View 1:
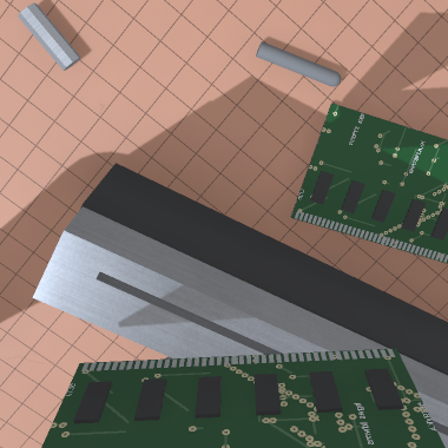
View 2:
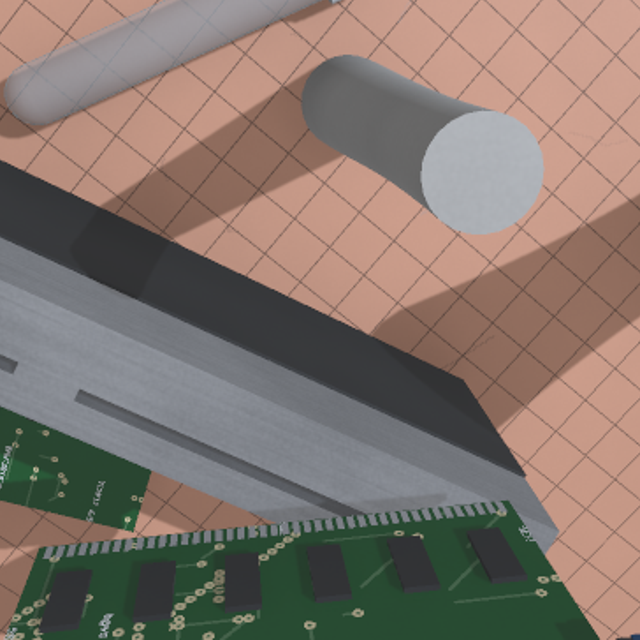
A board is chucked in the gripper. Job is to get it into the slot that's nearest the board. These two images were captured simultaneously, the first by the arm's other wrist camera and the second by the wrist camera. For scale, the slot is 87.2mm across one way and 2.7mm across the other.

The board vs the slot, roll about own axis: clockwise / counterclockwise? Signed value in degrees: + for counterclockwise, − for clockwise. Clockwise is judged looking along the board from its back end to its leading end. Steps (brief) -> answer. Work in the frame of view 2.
Across its leading end, its midline runs from (51, 549) to (497, 504)
Matched to the slot, that would run from (70, 439) to (469, 605)
So it's rolled about 30° counterclockwise
Final answer: 30

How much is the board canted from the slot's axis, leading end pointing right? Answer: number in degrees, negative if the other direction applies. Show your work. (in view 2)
Leading end at (279, 526)
20 mm back along its center line: (287, 596)
If it were straight, that would be at (284, 599)
The difference has a component of 3.4 px right
At about 6.29 px/mm, that's 3.4 / 6.29 = 0.5 mm
Its back end leans asin(0.5 / 20) = 1° that way, so its leading end points left
Final answer: -1

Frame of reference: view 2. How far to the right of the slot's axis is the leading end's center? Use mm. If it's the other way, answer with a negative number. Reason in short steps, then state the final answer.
Leading end at (279, 526), slot at (280, 483)
Gap along the axis ≈ 13.0 mm
Pushed straight in, it lands at (276, 488)
Its miss has a component of 4.0 px left
Scale that way ≈ 5.03 px/mm
Offset = 4.0 / 5.03 = 0.8 mm
Final answer: -0.8

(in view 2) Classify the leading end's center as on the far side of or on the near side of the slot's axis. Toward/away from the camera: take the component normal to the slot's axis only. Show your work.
View 2: leading end at (279, 526), slot at (280, 483)
View 1: leading end at (237, 357), slot at (233, 336)
Let g be the gap along the axis, d the offset away from view 2's camera, and s the offset to the right in view 2
s ≈ -0.8 mm
In view 2 it looks 7.5 mm out along the axis: 0.5 g + 0.87 d = 7.5
In view 1 it looks 5.7 mm out along the axis: 0.52 g - 0.85 d + 0.02 s = 5.7
Solving: g = 12.9 mm, d = 1.2 mm
Final answer: Far side

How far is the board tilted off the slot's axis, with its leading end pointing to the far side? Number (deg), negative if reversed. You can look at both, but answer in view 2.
1
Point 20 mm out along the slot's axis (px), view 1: (235, 377)
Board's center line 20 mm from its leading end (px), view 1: (238, 408)
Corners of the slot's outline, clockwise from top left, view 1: (103, 272), (359, 387), (355, 394), (99, 280)
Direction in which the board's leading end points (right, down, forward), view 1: [0.00, -0.27, 0.96]
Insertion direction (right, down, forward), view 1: [-0.03, -0.25, 0.97]
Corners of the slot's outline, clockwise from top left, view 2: (84, 391), (466, 557), (460, 567), (78, 402)
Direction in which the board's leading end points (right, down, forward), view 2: [-0.09, -0.19, 0.98]
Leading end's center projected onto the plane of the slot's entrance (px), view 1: (236, 332)

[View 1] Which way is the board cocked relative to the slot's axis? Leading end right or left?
Right
